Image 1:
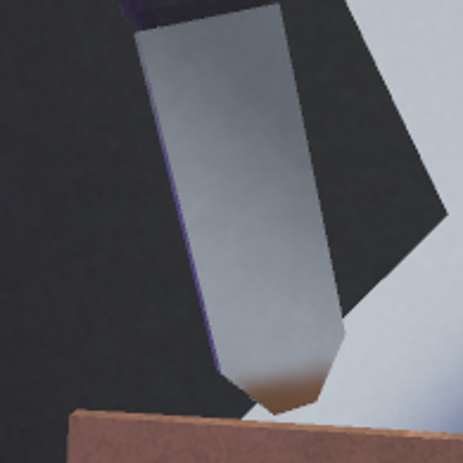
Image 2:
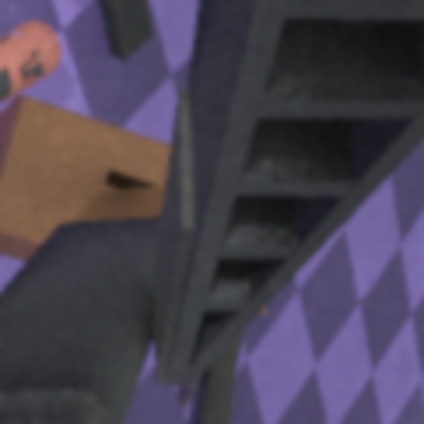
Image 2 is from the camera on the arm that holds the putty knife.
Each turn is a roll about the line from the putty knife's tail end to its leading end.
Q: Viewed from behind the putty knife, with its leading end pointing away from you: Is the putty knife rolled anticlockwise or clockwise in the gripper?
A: Anticlockwise
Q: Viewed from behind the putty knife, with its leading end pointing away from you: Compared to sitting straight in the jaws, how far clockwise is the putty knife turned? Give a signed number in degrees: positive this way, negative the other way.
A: -6
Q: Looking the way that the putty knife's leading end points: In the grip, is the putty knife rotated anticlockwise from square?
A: Yes
